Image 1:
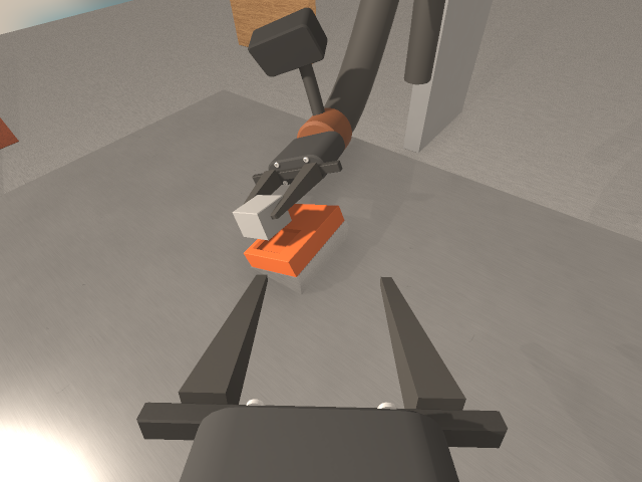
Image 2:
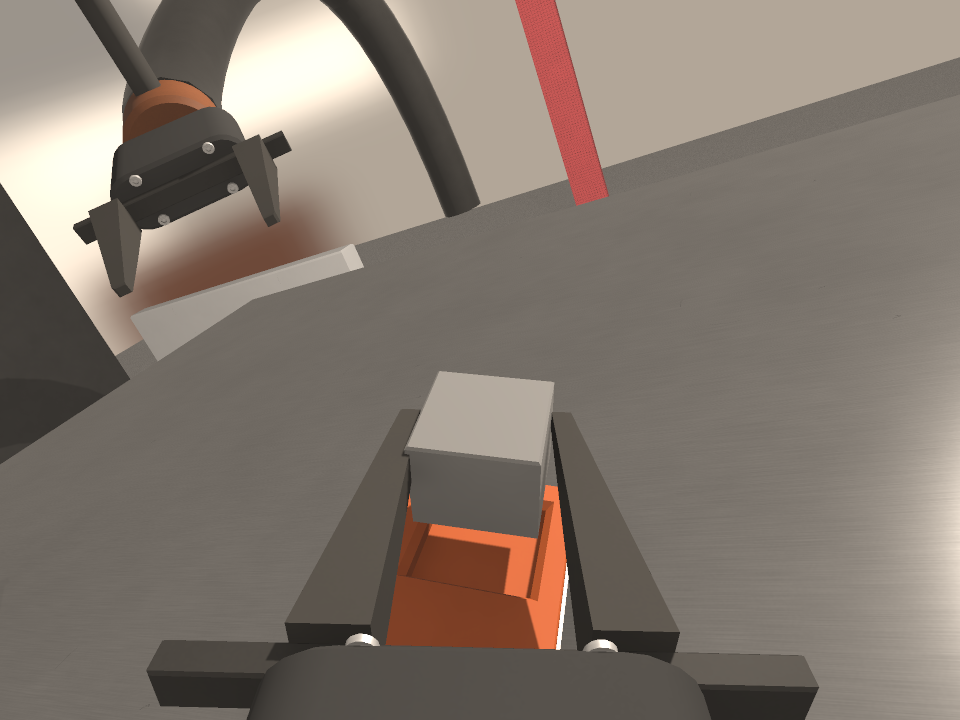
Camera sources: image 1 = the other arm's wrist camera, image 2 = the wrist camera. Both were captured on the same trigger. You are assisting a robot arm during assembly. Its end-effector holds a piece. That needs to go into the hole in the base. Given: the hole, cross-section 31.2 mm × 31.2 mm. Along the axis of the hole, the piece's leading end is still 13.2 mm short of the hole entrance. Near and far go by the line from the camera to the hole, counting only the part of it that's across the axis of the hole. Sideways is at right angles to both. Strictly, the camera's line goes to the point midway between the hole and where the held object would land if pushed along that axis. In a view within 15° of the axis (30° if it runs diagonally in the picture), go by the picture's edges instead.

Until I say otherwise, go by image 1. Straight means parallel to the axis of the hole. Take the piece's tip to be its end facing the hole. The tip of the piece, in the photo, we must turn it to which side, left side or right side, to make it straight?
right
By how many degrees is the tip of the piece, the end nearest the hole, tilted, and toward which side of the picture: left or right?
6° to the left
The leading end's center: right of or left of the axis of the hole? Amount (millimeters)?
4.1 mm left
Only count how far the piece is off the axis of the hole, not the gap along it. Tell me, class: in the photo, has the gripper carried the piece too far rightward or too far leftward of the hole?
It has carried it too far leftward.
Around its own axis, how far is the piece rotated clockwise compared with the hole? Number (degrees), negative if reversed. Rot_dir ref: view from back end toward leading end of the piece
-1
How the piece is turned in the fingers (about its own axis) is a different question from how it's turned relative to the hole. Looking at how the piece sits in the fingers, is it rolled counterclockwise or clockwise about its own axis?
clockwise
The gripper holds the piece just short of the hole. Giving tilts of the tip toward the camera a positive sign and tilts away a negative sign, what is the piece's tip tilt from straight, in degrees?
+3°
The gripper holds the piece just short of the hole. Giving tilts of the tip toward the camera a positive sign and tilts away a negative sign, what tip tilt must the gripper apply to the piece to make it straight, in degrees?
-3°
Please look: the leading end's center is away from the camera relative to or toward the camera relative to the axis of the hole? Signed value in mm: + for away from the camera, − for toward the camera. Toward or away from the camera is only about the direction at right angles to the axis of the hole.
-2.3
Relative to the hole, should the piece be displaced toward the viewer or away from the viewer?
Away from the viewer
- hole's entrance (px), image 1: (277, 237)
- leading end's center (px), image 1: (267, 229)
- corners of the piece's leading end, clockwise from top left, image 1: (244, 237), (267, 219), (291, 221), (268, 240)
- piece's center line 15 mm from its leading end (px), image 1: (261, 213)
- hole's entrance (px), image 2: (480, 535)
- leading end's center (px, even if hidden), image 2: (486, 485)
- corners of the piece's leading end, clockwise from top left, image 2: (444, 441), (548, 453), (535, 538), (416, 521)
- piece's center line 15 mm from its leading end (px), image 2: (485, 442)
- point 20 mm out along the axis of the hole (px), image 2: (481, 476)
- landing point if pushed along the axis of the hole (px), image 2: (485, 523)
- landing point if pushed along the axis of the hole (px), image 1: (274, 241)
